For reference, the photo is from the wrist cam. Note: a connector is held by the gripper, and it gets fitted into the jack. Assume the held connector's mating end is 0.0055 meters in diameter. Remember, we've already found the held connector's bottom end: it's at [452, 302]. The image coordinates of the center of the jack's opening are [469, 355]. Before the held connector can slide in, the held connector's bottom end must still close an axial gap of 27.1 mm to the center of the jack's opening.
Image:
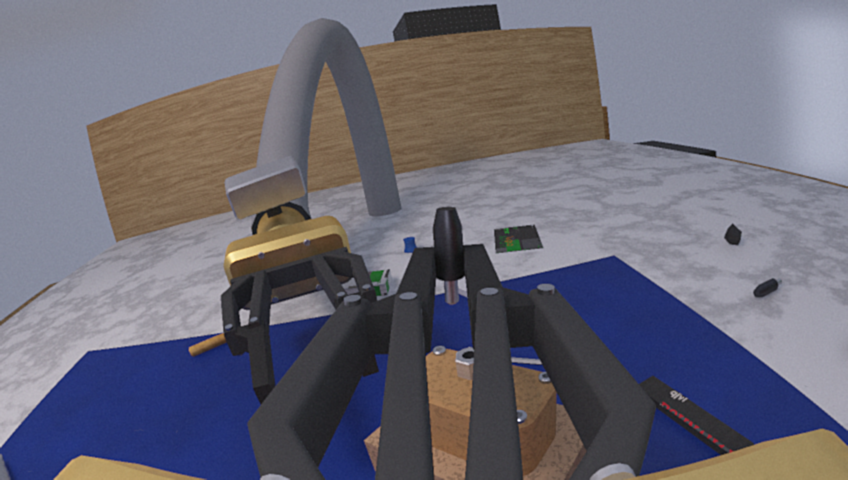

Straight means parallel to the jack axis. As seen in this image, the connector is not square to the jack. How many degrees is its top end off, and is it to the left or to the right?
5 degrees, to the right
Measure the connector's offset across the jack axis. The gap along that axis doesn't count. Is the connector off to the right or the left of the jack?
It's off to the left.
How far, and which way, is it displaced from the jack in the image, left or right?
3.7 mm left
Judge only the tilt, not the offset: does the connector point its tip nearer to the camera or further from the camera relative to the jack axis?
nearer
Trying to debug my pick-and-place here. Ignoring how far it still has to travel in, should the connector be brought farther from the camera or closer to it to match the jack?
Farther
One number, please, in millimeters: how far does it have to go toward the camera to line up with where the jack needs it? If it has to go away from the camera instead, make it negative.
-1.6 mm
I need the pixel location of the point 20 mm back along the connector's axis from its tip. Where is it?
[449, 253]
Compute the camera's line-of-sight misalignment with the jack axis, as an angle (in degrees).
55
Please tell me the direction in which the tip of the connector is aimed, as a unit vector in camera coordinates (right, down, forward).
[0.08, 0.96, 0.26]
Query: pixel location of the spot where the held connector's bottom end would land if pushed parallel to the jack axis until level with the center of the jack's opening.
[460, 358]
